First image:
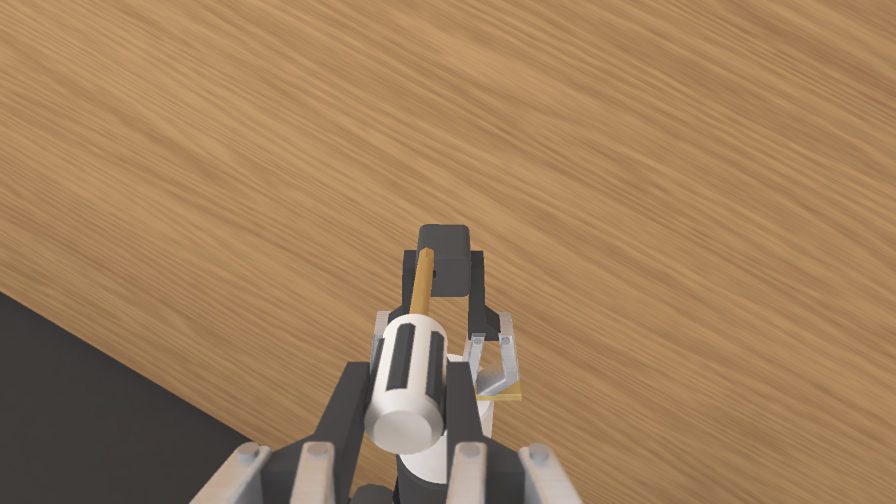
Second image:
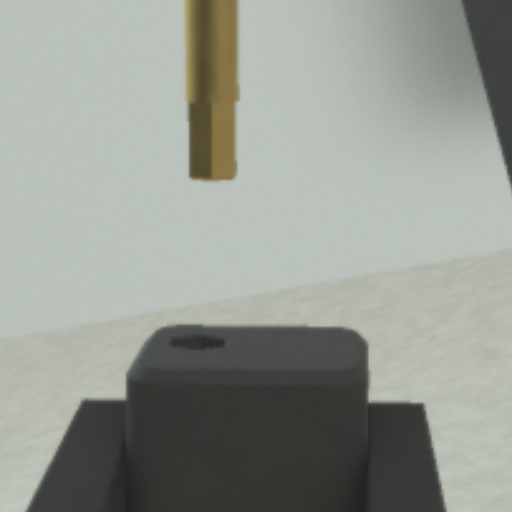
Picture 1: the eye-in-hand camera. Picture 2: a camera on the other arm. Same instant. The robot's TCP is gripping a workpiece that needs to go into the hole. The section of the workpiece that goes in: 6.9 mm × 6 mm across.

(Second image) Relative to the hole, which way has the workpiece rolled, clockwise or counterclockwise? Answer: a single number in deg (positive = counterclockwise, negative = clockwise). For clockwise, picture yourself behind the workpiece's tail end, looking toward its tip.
3
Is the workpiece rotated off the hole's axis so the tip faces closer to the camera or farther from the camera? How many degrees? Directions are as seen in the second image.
1° closer
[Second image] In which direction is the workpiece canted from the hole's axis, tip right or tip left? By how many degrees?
1° right
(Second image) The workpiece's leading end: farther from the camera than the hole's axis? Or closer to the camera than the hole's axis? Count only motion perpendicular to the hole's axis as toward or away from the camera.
farther
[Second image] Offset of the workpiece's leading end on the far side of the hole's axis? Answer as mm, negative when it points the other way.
19.6
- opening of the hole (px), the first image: [429, 274]
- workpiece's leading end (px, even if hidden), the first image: [427, 253]
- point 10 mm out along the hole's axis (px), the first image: [428, 285]
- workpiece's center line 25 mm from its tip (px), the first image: [423, 281]
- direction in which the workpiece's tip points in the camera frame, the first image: [0.03, -0.44, 0.90]
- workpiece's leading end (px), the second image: [213, 178]
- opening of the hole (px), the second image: [198, 342]
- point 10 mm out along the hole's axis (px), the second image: [199, 257]
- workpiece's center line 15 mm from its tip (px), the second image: [211, 62]
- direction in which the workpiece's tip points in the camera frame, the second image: [0.00, 1.00, 0.06]
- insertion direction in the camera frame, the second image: [-0.01, 1.00, 0.08]
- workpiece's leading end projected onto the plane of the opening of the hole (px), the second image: [212, 305]
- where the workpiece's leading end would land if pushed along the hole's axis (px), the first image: [428, 237]
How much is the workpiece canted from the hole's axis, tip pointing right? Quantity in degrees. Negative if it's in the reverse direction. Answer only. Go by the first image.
1
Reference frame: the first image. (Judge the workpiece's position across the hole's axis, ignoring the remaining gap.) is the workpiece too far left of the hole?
yes
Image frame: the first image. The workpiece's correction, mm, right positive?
2.0 mm
